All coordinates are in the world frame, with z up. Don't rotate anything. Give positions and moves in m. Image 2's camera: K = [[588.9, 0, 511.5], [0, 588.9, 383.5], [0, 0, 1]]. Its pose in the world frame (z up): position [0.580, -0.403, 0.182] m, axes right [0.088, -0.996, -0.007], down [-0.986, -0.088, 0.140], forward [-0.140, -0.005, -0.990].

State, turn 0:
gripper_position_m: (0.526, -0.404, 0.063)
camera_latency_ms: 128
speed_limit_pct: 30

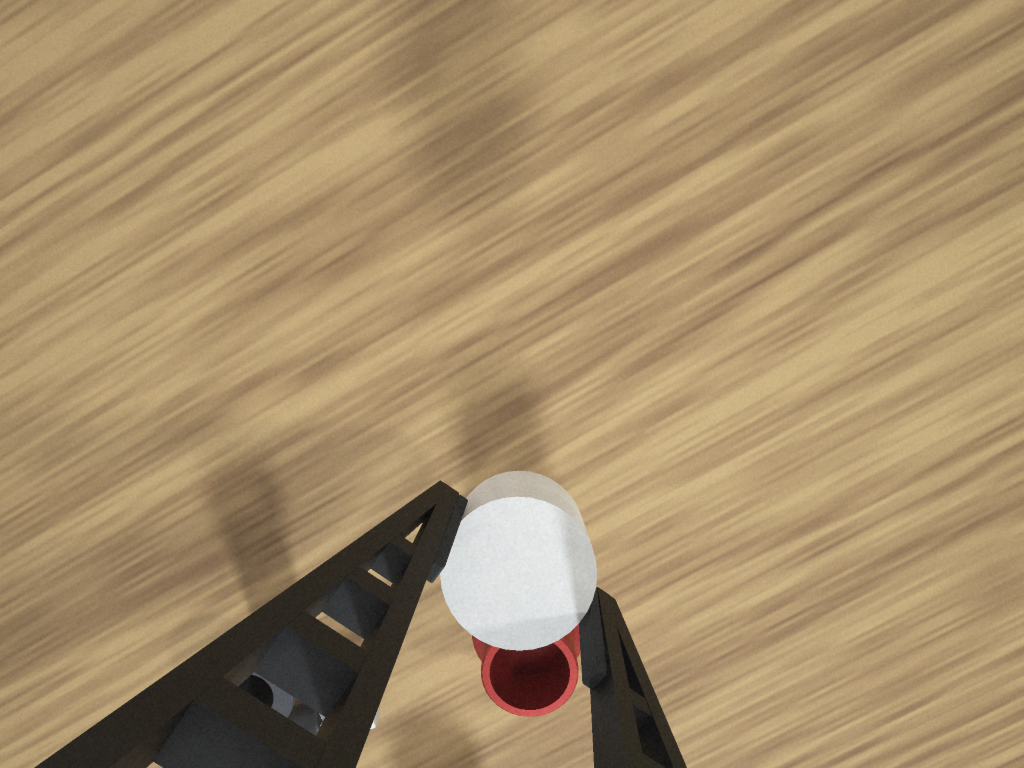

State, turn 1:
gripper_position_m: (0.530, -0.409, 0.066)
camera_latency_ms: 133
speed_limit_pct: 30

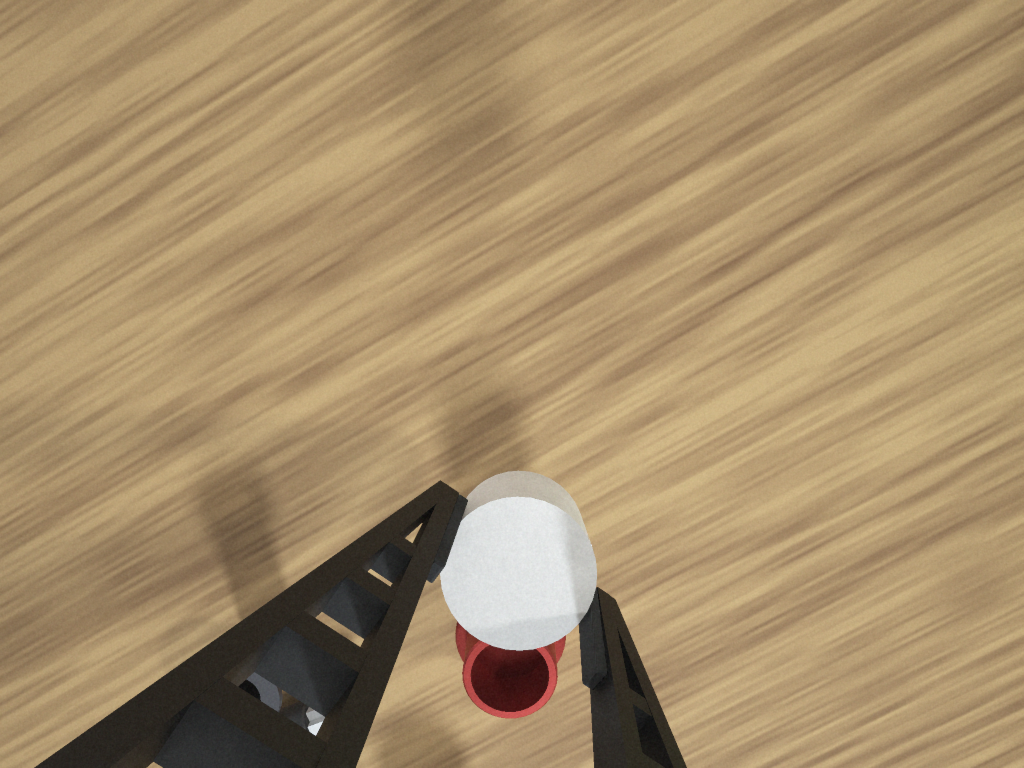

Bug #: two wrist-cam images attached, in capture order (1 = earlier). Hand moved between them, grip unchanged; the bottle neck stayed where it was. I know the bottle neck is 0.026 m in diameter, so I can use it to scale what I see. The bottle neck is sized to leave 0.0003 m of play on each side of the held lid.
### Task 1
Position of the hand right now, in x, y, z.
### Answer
(0.530, -0.409, 0.066)
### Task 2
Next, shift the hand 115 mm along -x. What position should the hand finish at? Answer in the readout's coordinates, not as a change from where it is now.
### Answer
(0.415, -0.409, 0.066)
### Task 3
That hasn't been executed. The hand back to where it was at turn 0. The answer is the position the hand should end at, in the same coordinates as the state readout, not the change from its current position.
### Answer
(0.526, -0.404, 0.063)
